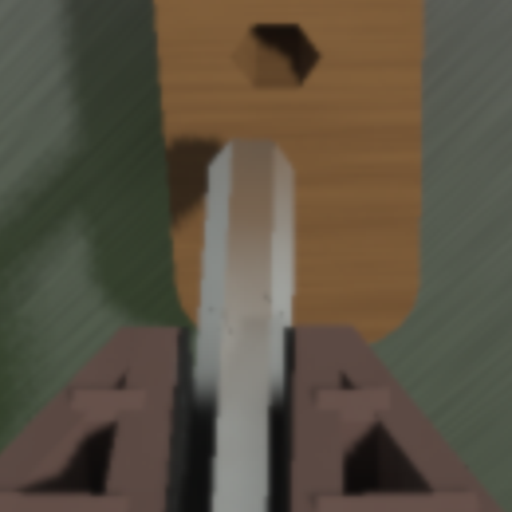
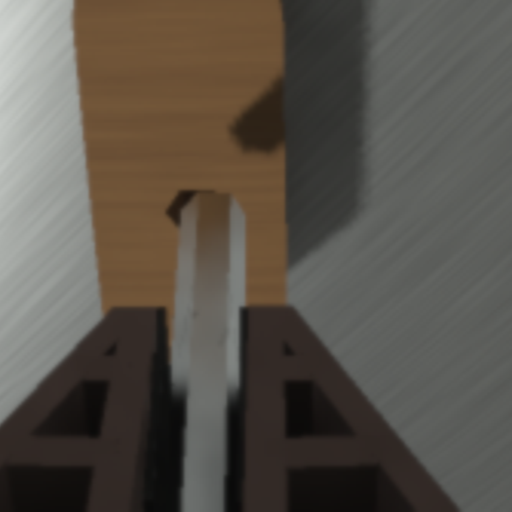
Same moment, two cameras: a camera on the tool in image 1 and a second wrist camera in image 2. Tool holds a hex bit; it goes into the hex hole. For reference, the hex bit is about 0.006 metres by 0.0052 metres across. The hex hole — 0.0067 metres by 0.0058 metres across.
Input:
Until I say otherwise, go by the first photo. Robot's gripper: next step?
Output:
Turn the hex bit 5° counterclockwise, as seen from its back end. Shift the hex bit 1 mm right and 5 mm towards the camera. Then guide it straight in.
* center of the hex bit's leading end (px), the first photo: (251, 164)
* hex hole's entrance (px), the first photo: (276, 56)
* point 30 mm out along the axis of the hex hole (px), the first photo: (269, 337)
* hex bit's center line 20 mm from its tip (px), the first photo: (244, 355)
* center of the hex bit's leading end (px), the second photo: (213, 211)
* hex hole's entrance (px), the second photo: (198, 212)
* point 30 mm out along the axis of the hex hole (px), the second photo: (187, 434)
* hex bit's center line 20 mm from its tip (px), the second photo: (207, 360)
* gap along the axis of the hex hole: 6 mm
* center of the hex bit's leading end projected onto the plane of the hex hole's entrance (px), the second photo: (214, 170)
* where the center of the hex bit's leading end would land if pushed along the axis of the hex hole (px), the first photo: (253, 113)
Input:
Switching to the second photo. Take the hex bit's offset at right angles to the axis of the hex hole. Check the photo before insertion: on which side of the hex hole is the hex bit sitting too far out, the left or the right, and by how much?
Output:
The right, 1 mm
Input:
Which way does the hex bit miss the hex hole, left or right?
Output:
right
